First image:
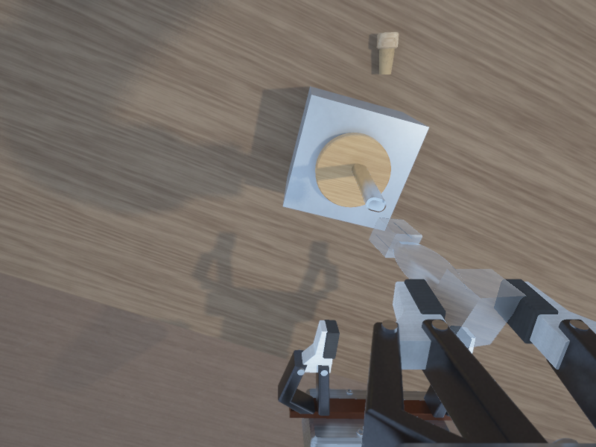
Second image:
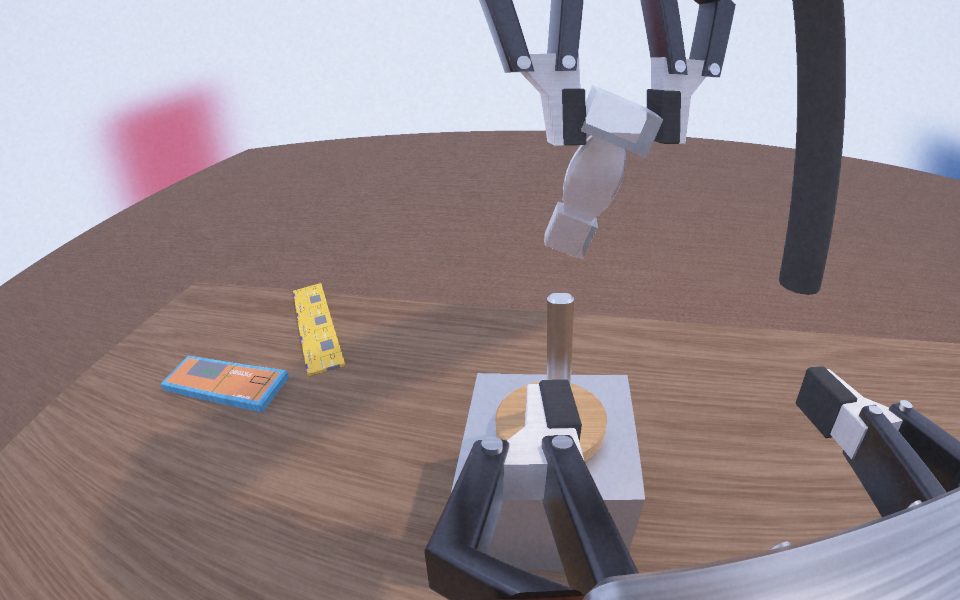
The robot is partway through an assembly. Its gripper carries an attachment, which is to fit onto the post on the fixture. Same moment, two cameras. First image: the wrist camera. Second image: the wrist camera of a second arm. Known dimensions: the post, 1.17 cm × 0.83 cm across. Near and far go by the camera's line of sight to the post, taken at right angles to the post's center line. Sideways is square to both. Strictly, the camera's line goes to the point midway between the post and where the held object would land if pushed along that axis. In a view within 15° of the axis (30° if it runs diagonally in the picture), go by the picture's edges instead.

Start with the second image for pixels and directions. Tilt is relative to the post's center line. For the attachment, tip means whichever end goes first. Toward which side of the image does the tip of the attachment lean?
Left

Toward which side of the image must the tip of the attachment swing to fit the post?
Right

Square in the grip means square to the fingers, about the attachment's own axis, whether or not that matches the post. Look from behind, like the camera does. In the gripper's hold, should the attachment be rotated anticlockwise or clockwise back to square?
It should be rotated anticlockwise by 17 degrees.

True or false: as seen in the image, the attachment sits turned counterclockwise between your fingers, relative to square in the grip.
False

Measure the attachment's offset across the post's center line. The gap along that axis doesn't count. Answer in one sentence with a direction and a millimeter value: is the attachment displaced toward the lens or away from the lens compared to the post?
It is displaced 2 mm toward the lens.

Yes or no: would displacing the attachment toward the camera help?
No

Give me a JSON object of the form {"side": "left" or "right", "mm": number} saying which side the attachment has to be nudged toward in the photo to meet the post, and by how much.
{"side": "left", "mm": 1}

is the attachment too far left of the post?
no
